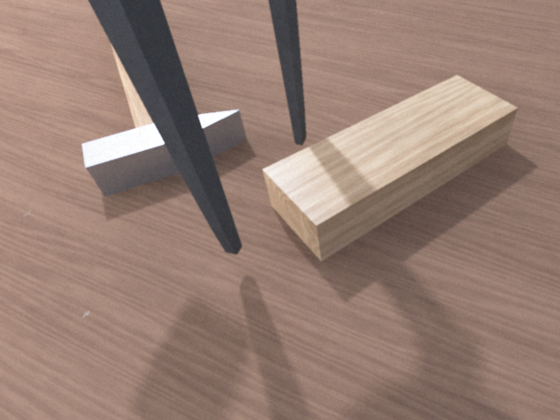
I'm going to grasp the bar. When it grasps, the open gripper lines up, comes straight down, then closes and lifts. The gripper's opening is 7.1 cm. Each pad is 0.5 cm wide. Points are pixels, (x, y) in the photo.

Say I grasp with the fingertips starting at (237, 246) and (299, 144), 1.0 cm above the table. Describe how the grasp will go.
A finger catches its edge, and pushes it aside.
